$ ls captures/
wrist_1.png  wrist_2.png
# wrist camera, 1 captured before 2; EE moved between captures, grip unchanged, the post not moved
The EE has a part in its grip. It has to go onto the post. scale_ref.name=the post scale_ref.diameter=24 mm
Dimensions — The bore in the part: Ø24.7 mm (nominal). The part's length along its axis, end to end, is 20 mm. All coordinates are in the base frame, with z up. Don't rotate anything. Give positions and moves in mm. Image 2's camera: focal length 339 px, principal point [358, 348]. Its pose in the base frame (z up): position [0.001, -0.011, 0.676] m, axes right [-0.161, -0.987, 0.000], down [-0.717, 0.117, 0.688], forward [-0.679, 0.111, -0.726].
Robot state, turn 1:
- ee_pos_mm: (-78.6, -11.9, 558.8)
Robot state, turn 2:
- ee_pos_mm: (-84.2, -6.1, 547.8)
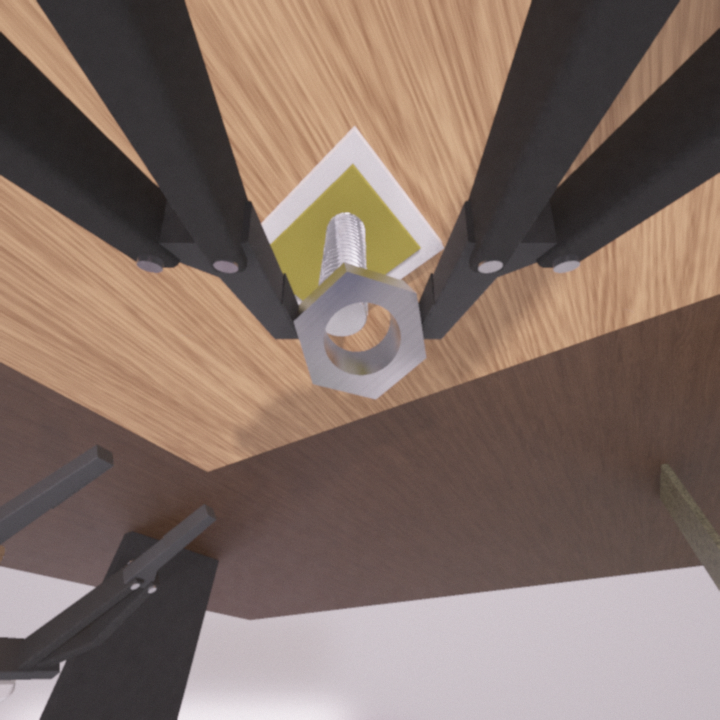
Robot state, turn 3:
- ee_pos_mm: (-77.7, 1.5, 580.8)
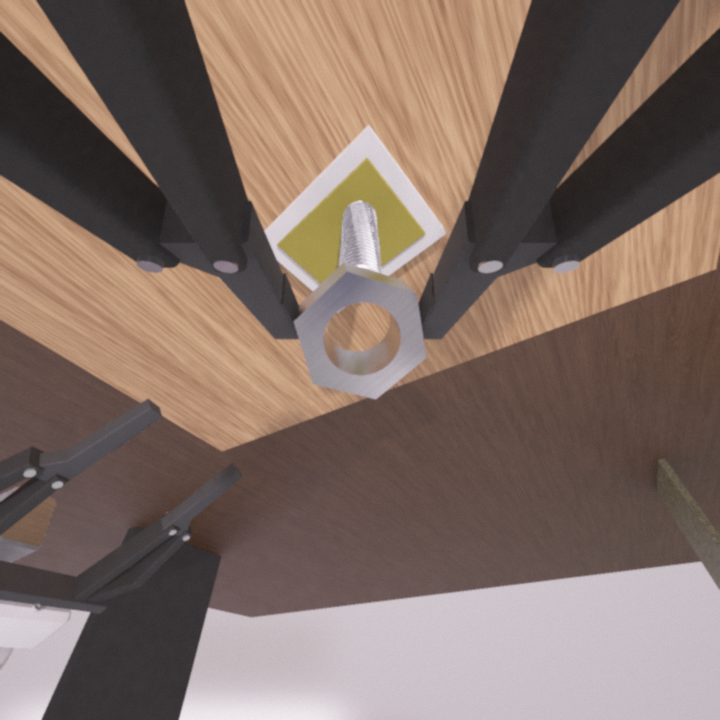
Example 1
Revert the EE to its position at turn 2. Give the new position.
(-84.2, -6.1, 547.8)

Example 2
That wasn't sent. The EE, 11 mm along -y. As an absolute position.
(-77.7, -9.5, 580.8)
